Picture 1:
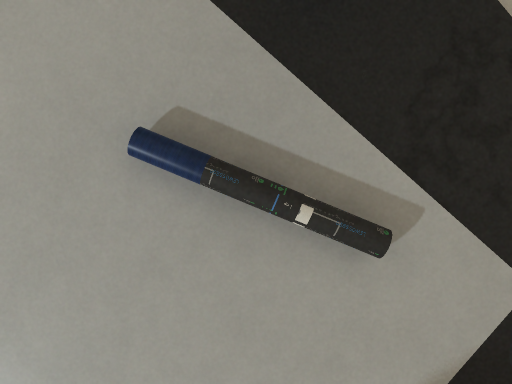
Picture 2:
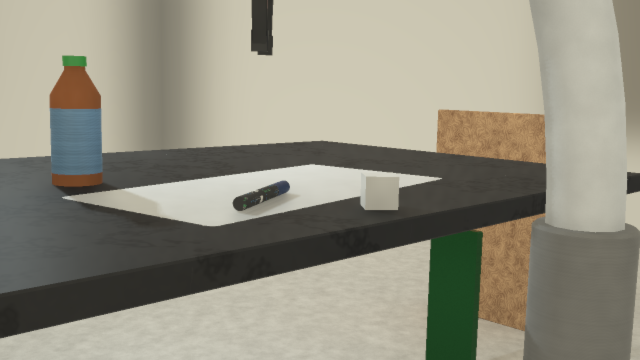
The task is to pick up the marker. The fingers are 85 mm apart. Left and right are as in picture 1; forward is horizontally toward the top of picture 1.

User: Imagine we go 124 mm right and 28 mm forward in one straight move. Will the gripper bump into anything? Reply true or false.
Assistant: false
